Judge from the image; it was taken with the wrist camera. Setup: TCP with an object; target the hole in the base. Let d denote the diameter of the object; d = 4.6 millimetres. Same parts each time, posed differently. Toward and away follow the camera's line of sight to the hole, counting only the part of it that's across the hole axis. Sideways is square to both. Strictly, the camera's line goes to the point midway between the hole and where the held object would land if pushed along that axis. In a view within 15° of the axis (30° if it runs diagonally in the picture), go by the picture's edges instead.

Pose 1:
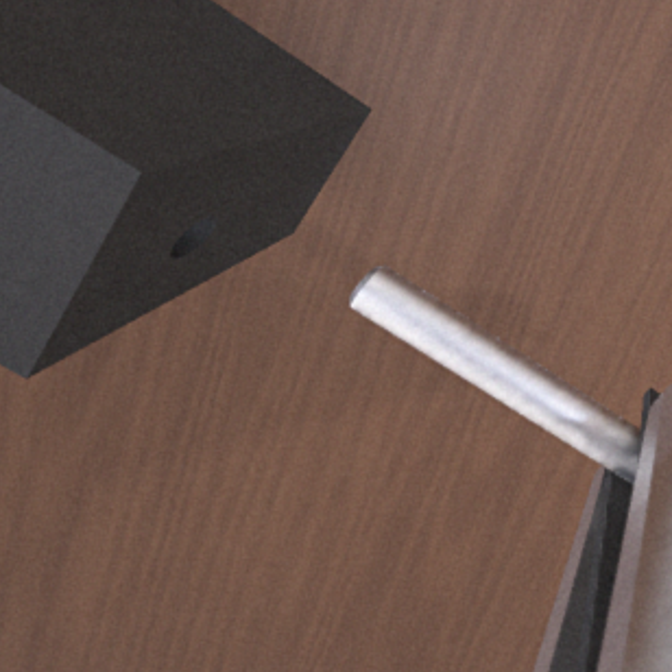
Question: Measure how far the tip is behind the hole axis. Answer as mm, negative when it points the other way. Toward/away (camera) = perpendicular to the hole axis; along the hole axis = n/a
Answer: -7.2
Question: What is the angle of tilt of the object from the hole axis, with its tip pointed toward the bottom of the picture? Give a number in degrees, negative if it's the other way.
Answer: -0.1
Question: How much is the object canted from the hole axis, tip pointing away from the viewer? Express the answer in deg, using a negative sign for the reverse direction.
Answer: -0.1
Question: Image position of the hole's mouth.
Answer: x=194, y=237

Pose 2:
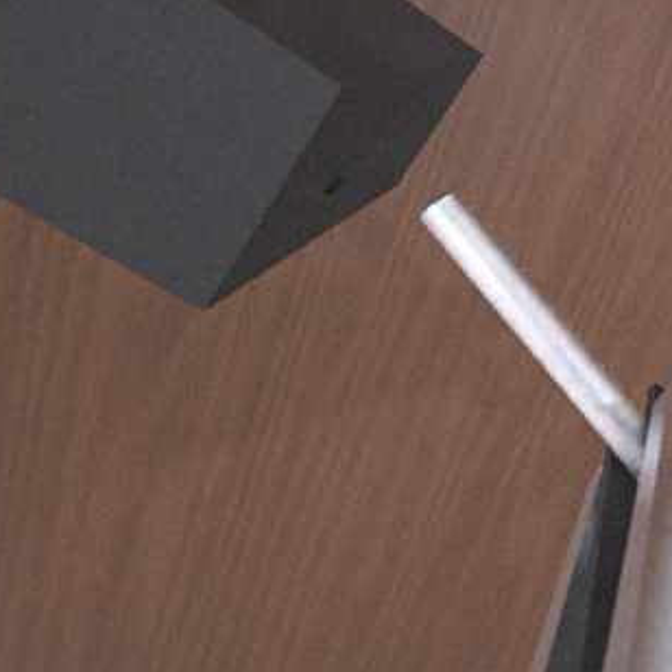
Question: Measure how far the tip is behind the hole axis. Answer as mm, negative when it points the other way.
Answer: 3.7
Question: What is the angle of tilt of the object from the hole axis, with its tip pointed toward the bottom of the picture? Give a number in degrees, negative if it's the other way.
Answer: -16.5
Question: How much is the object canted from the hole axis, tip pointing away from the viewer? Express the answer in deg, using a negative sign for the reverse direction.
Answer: 5.4
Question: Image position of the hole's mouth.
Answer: x=345, y=173

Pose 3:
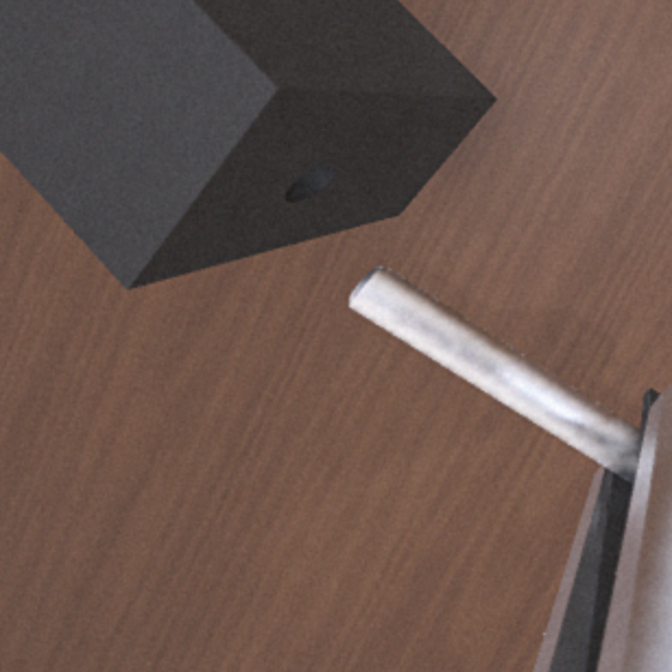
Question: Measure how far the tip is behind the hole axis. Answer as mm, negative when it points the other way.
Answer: 1.1
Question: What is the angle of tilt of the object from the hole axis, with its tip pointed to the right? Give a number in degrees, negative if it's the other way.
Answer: -12.5
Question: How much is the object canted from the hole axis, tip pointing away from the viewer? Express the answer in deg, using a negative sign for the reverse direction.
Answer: -7.0
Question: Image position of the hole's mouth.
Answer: x=311, y=184

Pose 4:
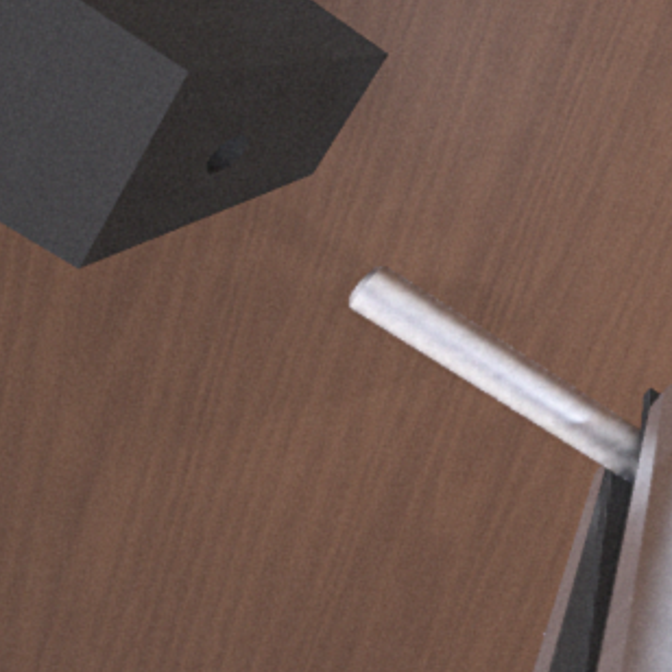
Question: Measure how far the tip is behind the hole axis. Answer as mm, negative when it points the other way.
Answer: -8.4
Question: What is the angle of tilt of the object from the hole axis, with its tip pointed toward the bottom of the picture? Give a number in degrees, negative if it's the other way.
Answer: 0.3
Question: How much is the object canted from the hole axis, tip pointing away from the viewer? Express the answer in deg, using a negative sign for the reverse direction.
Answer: -0.1
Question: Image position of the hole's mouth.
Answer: x=227, y=154

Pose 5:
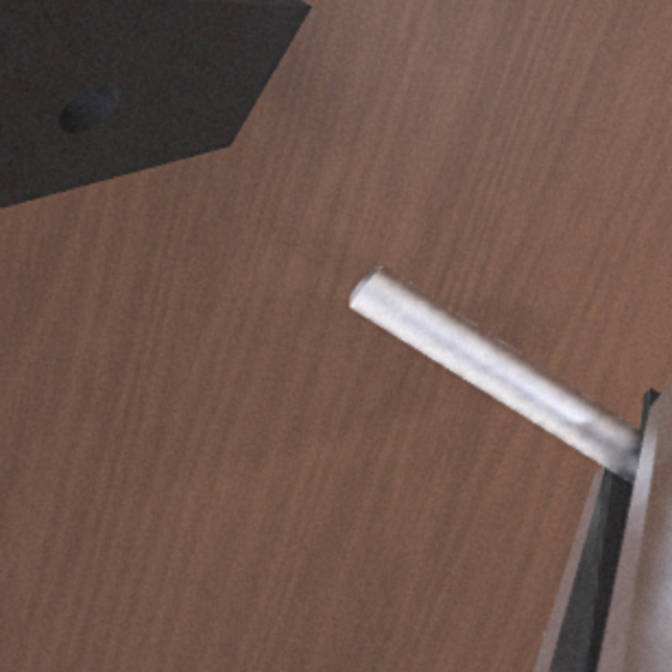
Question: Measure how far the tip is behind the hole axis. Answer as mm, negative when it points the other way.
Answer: 0.0
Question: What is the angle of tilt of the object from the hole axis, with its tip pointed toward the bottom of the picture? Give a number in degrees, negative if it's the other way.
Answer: 0.0
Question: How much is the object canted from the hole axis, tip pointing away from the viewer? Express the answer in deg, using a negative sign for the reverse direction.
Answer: 0.0
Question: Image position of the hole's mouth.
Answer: x=90, y=109

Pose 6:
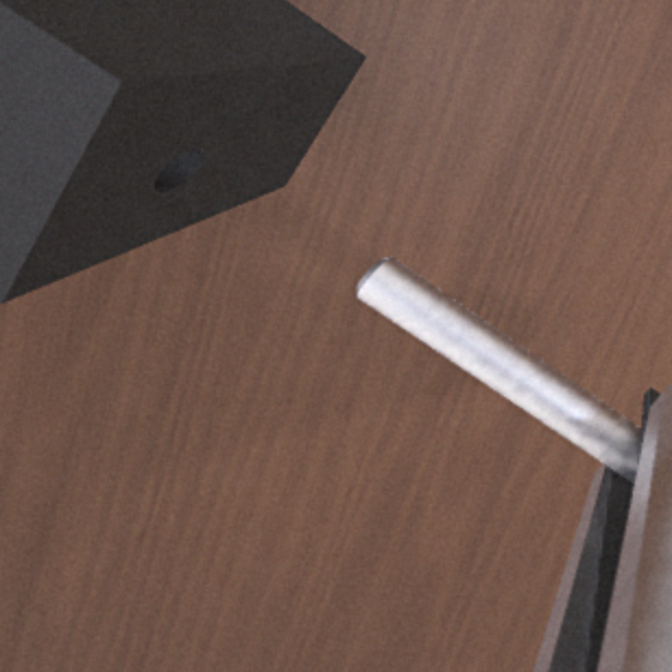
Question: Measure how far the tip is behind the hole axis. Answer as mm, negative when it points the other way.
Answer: -3.2
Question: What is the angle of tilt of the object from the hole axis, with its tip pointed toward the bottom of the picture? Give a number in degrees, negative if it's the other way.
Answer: -1.3
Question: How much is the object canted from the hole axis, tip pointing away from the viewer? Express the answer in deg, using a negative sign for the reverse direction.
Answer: 0.7
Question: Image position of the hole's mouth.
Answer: x=180, y=170

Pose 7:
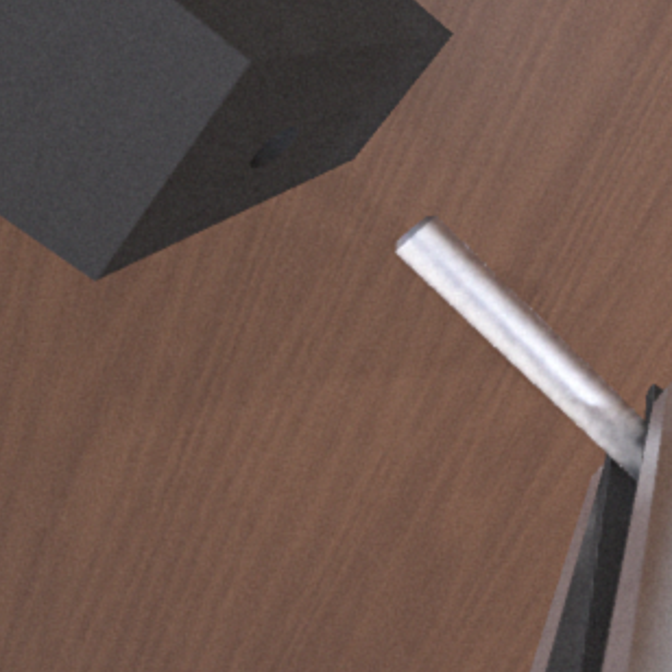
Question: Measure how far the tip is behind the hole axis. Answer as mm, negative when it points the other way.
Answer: -1.8
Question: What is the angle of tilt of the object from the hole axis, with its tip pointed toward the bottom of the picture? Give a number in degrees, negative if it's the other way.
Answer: -5.4
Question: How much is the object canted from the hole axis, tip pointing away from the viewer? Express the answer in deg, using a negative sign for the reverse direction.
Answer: -4.1
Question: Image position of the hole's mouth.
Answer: x=275, y=147
